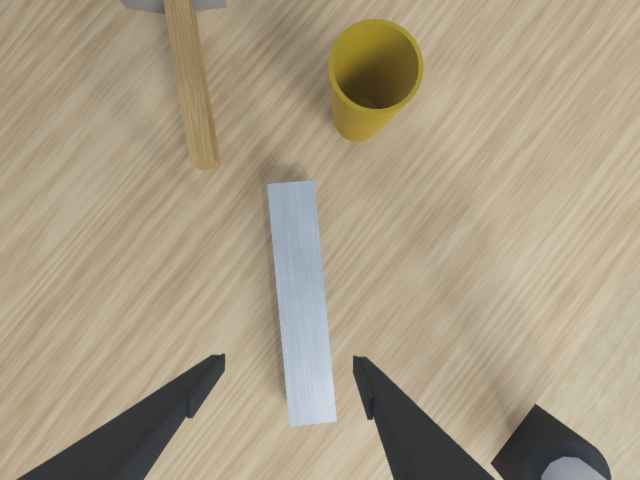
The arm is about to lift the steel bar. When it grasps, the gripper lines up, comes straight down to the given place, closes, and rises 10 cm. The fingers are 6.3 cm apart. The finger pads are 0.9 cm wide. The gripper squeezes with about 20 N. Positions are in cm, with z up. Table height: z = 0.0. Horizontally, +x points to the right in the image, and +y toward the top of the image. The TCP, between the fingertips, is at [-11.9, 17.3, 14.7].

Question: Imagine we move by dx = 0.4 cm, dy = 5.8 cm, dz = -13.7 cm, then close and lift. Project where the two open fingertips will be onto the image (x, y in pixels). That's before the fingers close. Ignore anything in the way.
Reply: [272, 243] and [337, 244]

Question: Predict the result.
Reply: It swings in the fingers, since they grip too far from its center of mass.
